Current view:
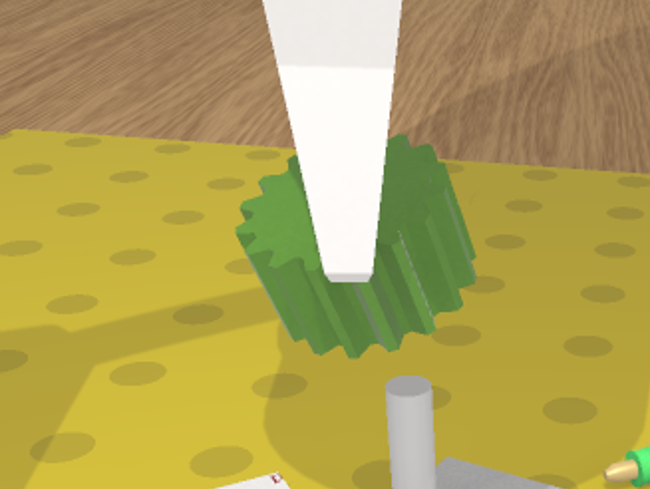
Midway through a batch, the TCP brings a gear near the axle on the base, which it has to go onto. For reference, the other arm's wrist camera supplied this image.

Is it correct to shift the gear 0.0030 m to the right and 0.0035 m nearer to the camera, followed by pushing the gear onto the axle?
No. That move goes the wrong way. Tilt the gear's upper end 15 deg to the right and 16 deg further from the camera, pivoting on its lower end. Shift the gear 0.0030 m to the right and 0.0035 m further from the camera. Then guide it straight on.

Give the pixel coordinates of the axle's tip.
[408, 385]

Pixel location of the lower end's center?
[379, 285]

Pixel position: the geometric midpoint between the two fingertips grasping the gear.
[355, 223]

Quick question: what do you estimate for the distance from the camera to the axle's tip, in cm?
16.0 cm

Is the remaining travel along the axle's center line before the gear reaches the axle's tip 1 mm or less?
No

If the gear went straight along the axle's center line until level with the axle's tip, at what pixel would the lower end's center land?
[386, 399]

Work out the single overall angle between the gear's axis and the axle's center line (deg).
22
